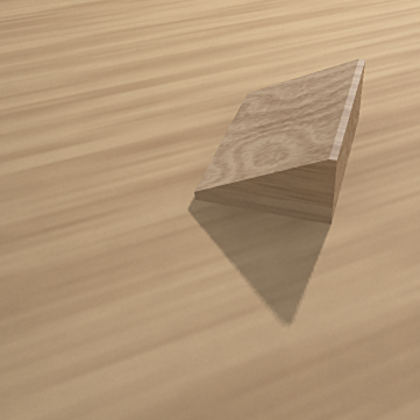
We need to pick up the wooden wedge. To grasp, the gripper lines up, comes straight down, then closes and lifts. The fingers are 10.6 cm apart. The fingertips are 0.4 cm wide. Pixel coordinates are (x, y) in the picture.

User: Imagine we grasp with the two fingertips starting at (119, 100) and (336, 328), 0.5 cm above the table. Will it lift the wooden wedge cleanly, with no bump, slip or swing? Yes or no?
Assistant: No
